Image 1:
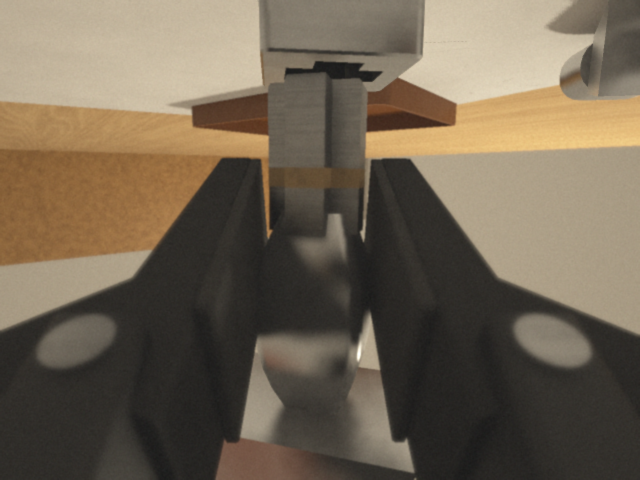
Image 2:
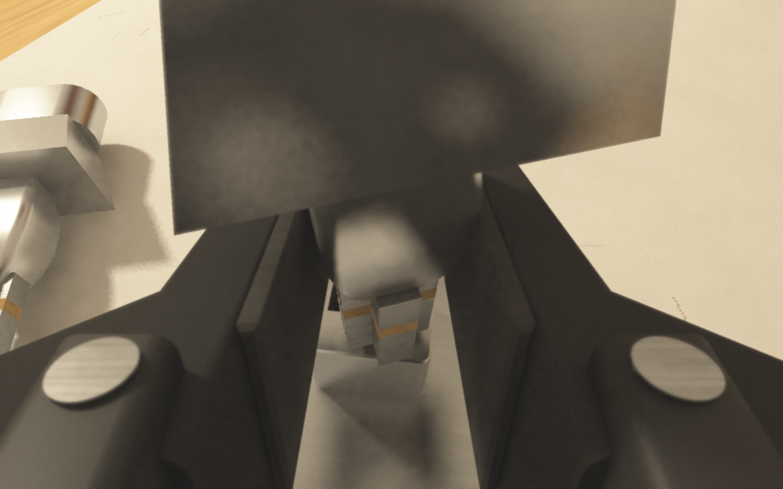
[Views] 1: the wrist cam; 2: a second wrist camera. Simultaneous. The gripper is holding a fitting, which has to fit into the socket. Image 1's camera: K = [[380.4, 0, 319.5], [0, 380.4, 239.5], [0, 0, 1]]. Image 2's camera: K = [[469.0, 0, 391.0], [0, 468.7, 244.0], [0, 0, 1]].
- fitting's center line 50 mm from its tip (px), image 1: x=315, y=392
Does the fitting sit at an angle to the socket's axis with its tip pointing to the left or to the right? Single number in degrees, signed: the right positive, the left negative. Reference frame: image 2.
-1
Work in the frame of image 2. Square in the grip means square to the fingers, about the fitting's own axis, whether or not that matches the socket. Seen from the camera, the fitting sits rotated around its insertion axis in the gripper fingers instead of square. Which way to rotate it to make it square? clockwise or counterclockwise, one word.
clockwise
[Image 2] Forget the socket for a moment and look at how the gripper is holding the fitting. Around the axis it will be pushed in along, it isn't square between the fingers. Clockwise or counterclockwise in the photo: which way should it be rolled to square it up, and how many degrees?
clockwise, 16 degrees
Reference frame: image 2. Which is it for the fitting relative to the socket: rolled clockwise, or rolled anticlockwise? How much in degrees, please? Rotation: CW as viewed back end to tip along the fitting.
anticlockwise, 22°
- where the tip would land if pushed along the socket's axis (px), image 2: x=384, y=332
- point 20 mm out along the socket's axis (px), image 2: x=369, y=235
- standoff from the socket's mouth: 3 mm
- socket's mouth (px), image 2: x=372, y=297
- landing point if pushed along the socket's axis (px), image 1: x=318, y=63
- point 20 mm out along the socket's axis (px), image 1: x=331, y=196
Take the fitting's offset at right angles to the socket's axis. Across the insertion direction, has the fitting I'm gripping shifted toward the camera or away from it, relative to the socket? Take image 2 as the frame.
It has shifted toward the camera.
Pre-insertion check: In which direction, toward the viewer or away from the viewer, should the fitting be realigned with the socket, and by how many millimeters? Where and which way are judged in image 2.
Away from the viewer, 7 mm
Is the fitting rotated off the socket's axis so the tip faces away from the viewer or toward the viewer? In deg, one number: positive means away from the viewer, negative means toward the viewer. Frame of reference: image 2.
0
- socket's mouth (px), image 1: x=332, y=75
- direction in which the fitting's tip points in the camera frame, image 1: [0.01, -0.99, -0.17]
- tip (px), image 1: x=318, y=85
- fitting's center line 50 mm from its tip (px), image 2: x=388, y=78
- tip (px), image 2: x=384, y=325
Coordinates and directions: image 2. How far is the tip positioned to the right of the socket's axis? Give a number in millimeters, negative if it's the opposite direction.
2
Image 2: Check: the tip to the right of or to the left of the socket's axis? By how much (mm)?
right, 2 mm
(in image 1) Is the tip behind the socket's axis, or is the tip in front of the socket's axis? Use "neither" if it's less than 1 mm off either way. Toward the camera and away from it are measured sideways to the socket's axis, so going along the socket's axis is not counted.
in front
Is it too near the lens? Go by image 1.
Yes
